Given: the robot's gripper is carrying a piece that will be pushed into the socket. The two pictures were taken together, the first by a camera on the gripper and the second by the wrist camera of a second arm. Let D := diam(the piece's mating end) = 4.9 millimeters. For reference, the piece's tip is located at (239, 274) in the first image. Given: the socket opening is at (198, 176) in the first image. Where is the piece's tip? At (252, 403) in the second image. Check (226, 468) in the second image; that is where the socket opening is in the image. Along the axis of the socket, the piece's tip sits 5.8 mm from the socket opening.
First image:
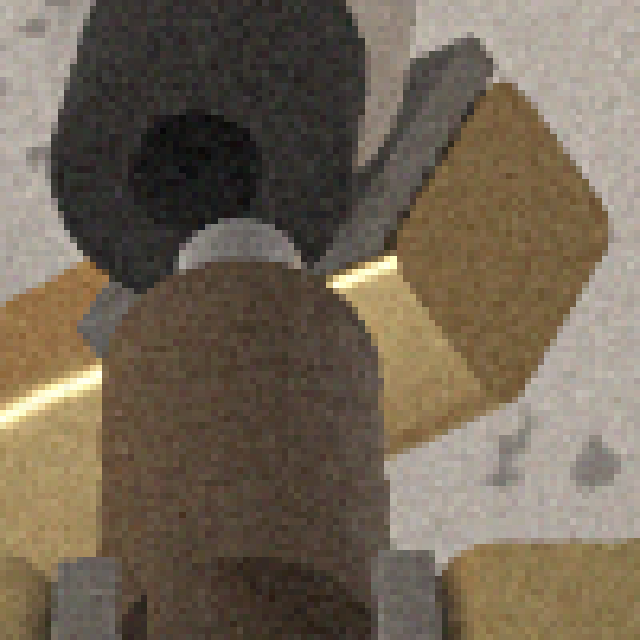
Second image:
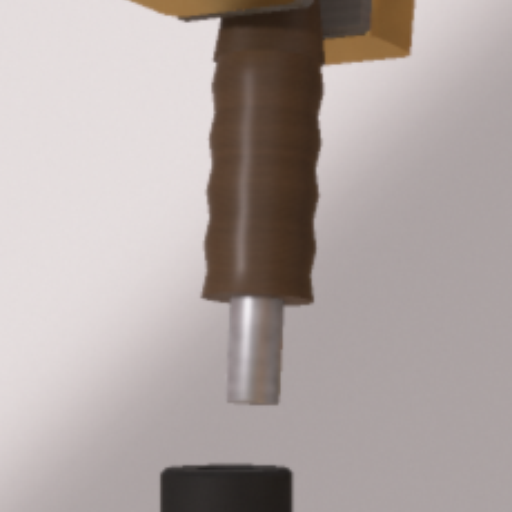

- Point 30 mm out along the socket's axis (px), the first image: (117, 544)
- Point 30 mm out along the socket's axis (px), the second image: (225, 130)
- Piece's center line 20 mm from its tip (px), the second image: (263, 182)
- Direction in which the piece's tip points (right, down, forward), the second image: [-0.05, 1.00, -0.03]
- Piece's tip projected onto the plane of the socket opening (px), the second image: (252, 467)
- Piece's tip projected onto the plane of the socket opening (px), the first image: (252, 210)

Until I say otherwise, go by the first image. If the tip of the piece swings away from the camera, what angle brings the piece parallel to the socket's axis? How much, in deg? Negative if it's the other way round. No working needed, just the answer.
-1

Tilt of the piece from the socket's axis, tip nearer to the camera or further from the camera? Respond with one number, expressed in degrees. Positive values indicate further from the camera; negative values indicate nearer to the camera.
1

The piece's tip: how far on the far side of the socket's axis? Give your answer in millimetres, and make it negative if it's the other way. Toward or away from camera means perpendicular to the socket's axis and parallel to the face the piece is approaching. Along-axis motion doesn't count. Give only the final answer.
1.0

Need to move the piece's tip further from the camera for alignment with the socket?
No

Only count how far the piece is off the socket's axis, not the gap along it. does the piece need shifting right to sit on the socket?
no

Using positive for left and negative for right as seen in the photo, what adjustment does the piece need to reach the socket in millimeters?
+2.3 mm

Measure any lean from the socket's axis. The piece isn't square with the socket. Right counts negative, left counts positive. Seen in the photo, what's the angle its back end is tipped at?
-5°

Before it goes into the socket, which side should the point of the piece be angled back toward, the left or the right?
It should be angled back toward the right.

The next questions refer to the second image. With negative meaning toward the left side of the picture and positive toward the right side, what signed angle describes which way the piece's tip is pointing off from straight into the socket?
-3°

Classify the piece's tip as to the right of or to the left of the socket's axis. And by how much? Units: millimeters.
2.3 mm right

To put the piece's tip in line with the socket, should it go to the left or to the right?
Left
